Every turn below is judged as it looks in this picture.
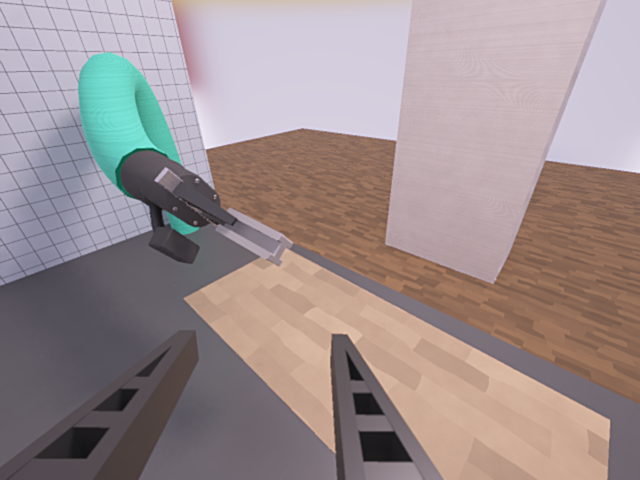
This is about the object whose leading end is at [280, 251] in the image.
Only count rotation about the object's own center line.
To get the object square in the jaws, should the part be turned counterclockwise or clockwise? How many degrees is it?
5° clockwise
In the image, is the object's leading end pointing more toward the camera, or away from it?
Toward
